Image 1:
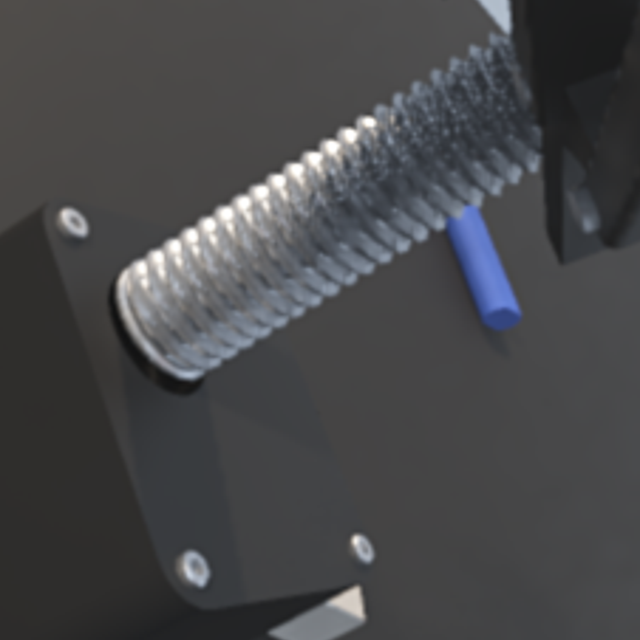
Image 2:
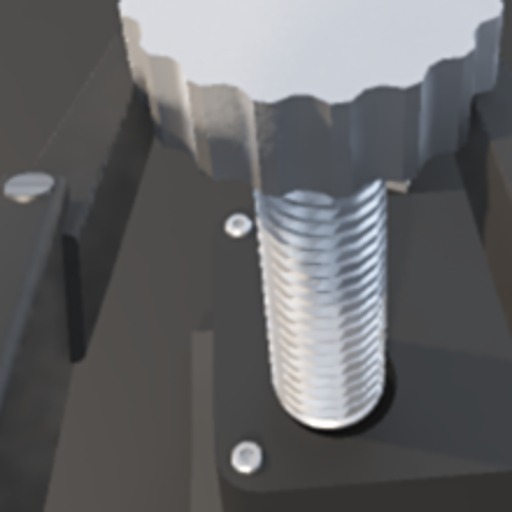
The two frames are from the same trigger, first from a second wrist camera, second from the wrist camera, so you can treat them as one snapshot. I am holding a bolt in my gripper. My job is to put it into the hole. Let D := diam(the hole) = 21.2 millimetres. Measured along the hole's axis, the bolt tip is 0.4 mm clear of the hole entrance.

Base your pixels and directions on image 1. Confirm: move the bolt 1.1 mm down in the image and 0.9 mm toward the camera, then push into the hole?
Yes. It's already straight, so go ahead.

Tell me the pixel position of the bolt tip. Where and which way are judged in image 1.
(159, 324)

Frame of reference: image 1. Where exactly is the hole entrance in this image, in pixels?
(158, 333)

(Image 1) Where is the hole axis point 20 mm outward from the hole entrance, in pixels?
(262, 270)

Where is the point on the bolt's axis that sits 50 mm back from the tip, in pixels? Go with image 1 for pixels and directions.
(430, 155)

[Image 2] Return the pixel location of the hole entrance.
(336, 380)

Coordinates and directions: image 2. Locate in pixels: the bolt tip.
(328, 377)

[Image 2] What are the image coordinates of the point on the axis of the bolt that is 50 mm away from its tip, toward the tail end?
(320, 188)

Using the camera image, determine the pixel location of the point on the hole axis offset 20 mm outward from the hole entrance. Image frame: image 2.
(337, 314)

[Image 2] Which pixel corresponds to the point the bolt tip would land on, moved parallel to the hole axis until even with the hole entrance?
(328, 378)

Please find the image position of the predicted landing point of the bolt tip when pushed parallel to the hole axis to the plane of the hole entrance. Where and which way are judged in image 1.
(156, 326)
